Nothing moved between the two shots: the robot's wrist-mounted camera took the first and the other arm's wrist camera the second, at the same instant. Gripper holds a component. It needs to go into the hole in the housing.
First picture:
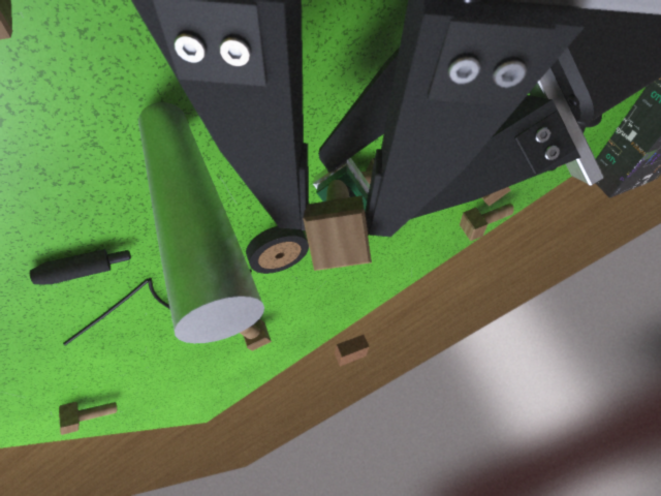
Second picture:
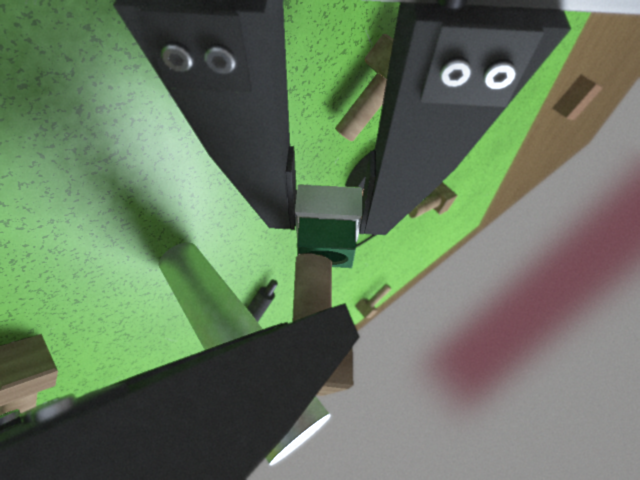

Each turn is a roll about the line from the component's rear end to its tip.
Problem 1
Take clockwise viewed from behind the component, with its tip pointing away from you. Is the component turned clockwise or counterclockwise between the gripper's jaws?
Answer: counterclockwise
